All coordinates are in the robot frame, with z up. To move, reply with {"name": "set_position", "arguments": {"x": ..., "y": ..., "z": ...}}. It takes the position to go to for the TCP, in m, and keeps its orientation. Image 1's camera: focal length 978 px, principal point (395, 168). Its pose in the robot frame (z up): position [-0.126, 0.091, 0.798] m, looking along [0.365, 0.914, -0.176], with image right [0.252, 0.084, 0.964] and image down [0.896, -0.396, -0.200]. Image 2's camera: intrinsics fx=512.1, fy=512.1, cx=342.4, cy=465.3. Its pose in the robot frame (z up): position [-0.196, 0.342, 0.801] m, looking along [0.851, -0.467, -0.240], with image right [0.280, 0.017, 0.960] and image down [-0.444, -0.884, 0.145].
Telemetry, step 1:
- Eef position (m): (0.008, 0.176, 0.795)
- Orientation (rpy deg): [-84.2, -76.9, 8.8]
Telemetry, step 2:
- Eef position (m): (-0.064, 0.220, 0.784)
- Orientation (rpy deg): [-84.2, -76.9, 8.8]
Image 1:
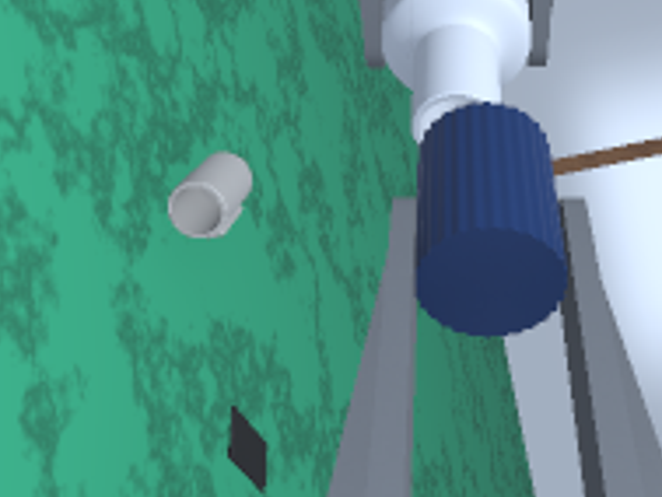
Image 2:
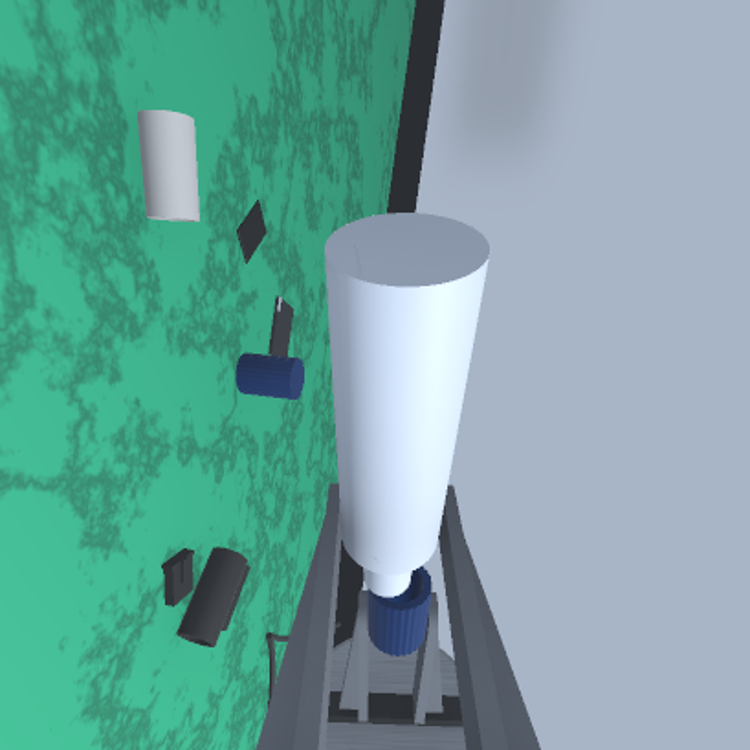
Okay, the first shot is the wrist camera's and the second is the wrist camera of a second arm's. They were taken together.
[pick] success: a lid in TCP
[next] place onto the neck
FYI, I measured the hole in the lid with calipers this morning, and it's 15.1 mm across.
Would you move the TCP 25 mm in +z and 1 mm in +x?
{"name": "set_position", "arguments": {"x": -0.063, "y": 0.220, "z": 0.809}}
